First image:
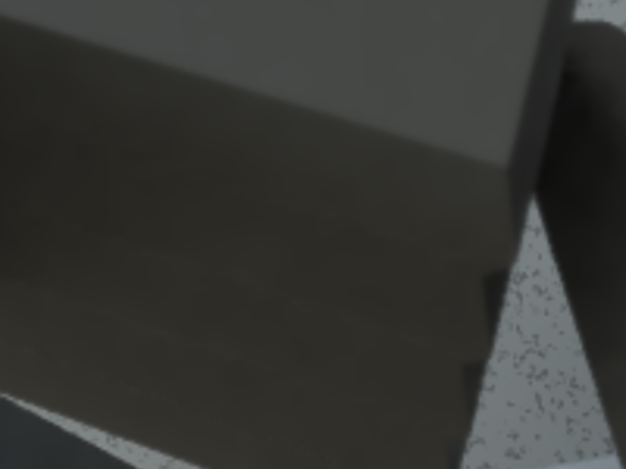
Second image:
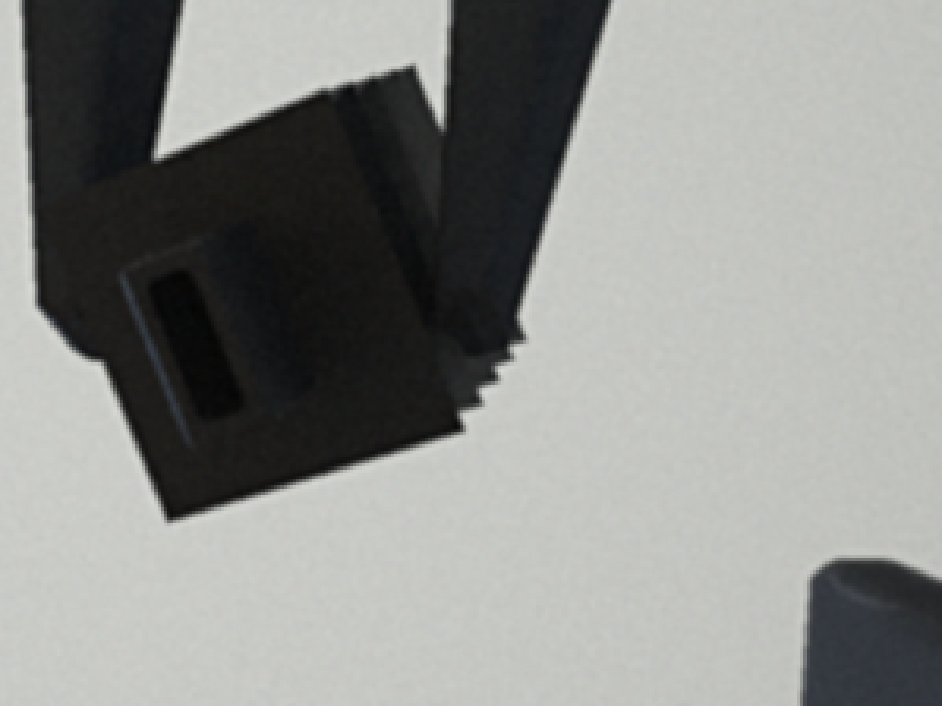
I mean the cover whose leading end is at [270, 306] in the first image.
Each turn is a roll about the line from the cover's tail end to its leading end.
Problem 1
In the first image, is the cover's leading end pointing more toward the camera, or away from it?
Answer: away
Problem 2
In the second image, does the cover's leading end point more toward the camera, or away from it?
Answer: toward
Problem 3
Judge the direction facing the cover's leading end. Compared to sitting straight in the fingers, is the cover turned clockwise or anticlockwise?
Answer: anticlockwise
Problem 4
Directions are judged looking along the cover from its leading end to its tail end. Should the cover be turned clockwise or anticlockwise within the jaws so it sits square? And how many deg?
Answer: clockwise, 18 deg
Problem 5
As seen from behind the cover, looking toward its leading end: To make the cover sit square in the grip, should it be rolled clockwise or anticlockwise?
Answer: anticlockwise
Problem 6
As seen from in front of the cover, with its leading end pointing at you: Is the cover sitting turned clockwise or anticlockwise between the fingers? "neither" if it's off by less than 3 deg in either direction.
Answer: anticlockwise
